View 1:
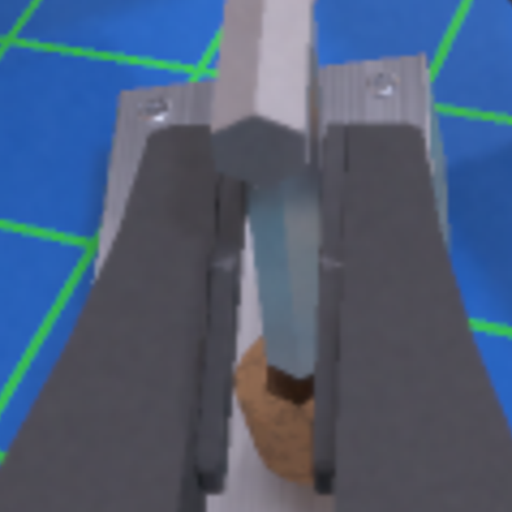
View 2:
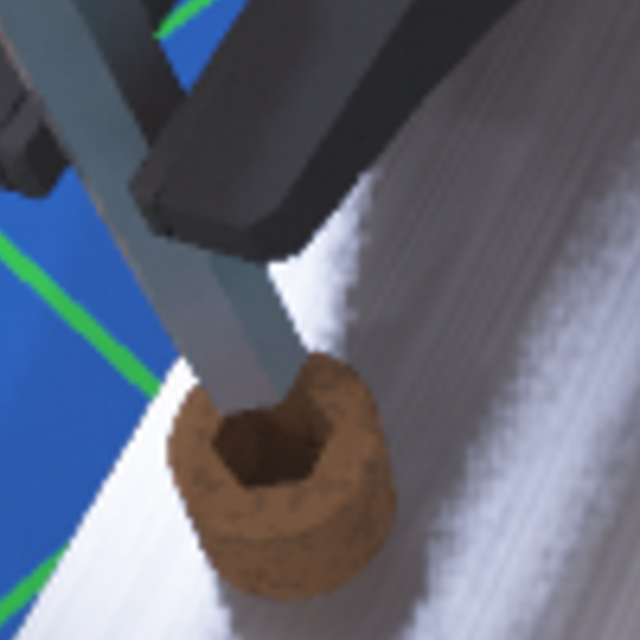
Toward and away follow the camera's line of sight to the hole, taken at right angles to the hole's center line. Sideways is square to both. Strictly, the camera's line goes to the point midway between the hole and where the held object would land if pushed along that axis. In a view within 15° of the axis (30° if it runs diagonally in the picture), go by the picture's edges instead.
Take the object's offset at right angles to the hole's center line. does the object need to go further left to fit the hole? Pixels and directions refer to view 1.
yes

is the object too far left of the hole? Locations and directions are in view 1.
no

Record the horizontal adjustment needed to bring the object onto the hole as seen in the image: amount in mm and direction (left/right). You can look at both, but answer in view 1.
1 mm left

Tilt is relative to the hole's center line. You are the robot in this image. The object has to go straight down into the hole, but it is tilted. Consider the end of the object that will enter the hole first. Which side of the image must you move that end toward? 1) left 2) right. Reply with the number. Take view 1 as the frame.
2

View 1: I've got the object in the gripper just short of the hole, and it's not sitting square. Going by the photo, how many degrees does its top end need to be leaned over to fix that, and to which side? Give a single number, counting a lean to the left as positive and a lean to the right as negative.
7.3°

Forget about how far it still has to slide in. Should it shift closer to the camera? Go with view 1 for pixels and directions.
No
